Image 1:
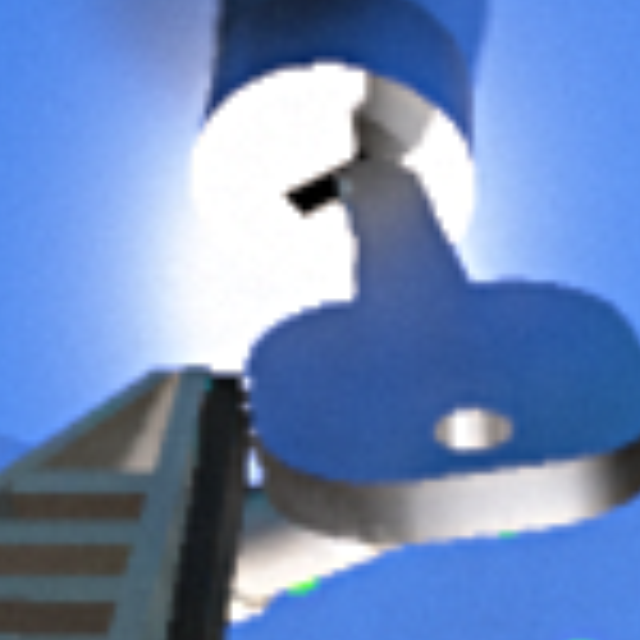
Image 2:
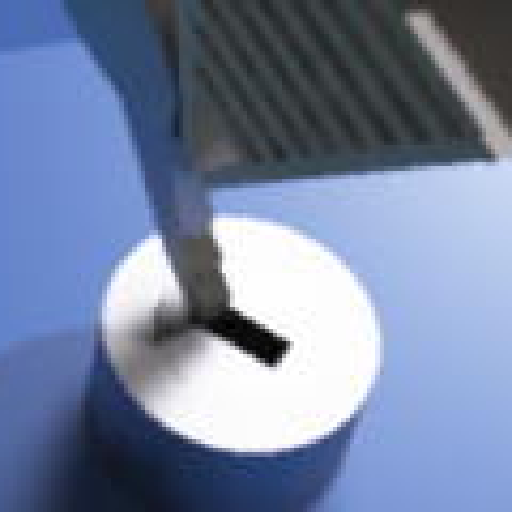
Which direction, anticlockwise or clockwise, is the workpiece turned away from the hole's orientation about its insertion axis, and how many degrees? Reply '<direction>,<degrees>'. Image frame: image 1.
clockwise,30
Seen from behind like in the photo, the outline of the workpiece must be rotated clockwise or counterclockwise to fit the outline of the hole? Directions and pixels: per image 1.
counterclockwise
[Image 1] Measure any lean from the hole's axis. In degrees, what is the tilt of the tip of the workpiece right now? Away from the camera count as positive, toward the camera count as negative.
+16°
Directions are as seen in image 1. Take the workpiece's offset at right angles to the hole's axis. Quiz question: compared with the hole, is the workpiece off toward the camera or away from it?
Toward it
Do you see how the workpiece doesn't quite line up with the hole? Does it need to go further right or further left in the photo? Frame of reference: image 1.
It needs to go further left.
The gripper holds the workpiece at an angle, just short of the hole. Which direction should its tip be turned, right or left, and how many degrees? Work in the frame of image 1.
Right, 9 degrees
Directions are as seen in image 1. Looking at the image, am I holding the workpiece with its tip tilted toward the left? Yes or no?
Yes
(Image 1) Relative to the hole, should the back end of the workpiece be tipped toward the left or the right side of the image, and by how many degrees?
Toward the left side, 9 degrees
